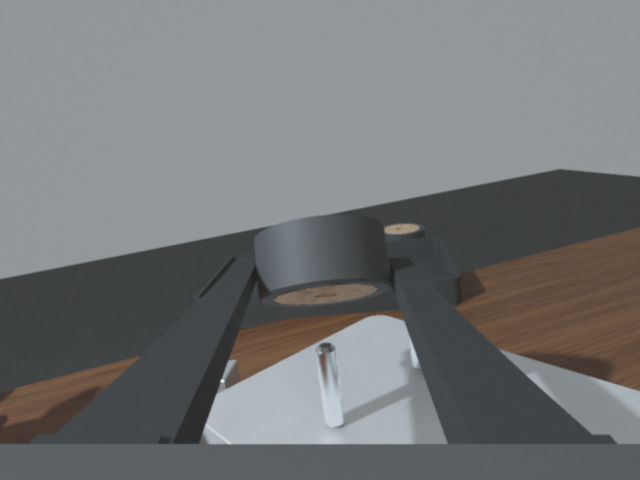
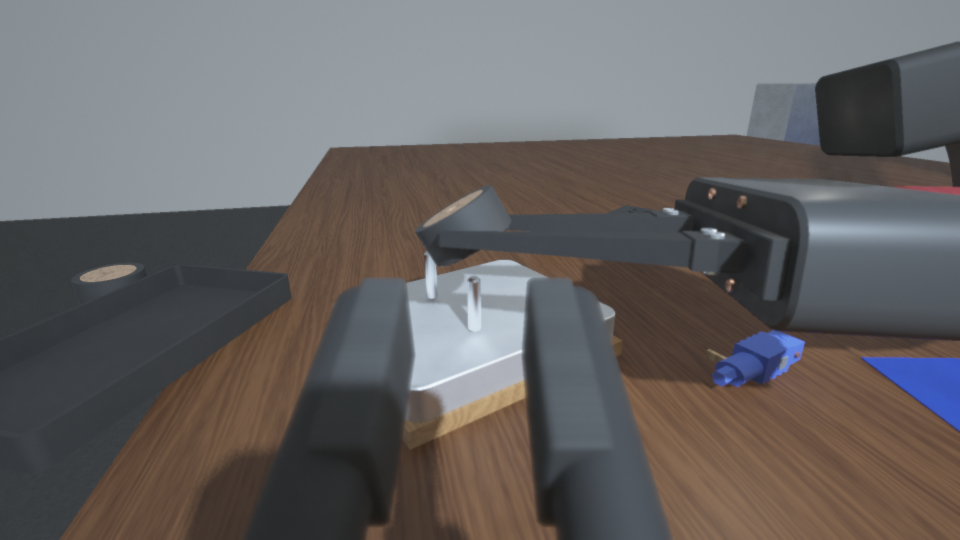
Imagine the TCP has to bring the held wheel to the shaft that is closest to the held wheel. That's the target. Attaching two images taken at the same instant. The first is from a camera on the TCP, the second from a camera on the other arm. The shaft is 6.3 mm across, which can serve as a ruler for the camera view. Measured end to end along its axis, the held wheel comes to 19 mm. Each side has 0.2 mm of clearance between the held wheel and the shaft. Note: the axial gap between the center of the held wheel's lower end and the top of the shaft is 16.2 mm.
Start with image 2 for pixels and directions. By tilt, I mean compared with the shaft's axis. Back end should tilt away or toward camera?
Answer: toward
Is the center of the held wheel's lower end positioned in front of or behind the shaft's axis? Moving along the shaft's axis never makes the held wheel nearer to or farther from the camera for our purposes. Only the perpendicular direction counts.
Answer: Behind
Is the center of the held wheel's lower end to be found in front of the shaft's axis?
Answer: No
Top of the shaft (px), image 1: (325, 345)
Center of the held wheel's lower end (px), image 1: (326, 295)
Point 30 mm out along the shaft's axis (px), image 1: (313, 252)
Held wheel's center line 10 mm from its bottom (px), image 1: (322, 263)
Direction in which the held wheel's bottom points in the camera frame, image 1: [0.11, 0.96, -0.27]
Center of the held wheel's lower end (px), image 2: (473, 243)
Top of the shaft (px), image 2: (473, 277)
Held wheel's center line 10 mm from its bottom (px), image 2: (462, 224)
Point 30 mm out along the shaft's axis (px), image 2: (472, 215)
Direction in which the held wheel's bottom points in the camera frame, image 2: [0.51, 0.83, 0.25]
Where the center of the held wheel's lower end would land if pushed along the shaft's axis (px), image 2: (474, 275)
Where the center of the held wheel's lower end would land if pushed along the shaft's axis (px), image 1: (332, 344)
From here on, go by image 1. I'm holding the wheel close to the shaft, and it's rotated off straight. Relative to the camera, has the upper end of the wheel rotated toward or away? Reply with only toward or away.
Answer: away
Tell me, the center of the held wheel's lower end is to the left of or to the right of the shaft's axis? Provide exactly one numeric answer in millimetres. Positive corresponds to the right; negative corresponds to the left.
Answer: +2.2
